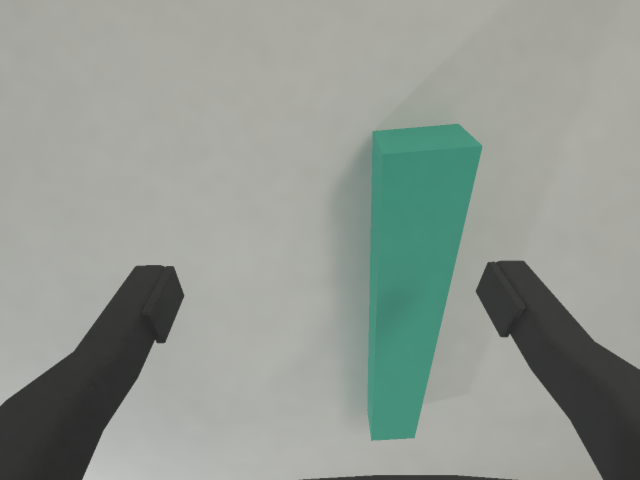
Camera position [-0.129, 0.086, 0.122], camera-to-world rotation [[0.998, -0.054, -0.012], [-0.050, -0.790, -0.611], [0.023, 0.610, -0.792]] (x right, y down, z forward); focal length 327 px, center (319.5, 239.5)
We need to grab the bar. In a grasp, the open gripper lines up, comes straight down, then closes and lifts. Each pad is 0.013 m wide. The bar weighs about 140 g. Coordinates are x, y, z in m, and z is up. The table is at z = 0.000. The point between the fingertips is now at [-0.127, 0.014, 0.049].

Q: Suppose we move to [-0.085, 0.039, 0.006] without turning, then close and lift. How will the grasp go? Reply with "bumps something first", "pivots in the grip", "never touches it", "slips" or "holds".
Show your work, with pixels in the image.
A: Open fingertips: [310, 144] and [563, 143]
Their height above the table: 0.006 m
Way in: clear.
The fingers overlap it by 0.016 m from their tips.
Width at the pads: 0.032 m
Once gripped, the pads press on it head-on.
Weight: about 140 g
Center of mass: [400, 334], 0.109 m horizontally from the middle of where it's gripped
The pads can hold that.
Answer: holds

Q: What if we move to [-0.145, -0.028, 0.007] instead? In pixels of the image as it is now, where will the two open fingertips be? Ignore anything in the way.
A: [197, 283] and [388, 280]

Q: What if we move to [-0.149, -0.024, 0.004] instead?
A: [189, 273] and [380, 270]

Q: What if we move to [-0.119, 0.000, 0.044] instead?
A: [220, 300] and [487, 296]

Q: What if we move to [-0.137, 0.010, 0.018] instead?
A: [182, 234] and [419, 232]

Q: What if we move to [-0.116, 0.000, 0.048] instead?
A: [227, 308] and [501, 303]

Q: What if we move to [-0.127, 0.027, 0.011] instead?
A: [201, 186] and [447, 184]

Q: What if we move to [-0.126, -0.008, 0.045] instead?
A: [205, 318] and [464, 314]
